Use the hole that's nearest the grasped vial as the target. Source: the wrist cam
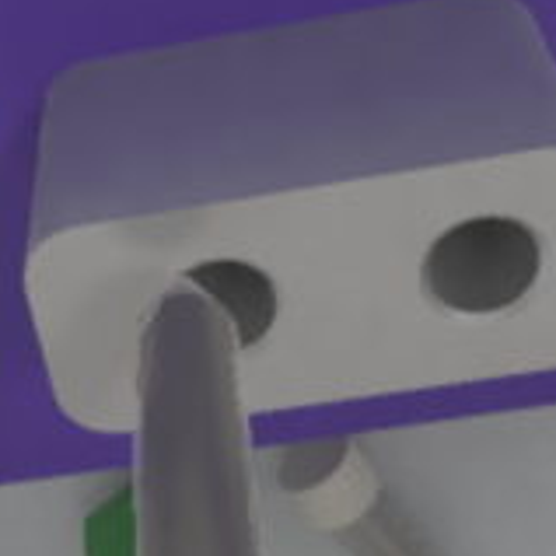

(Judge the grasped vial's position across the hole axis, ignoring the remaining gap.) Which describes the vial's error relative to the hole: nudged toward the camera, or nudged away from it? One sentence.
It's nudged toward the camera.

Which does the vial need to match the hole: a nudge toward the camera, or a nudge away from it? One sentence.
It needs a nudge away from the camera.

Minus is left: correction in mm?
4 mm
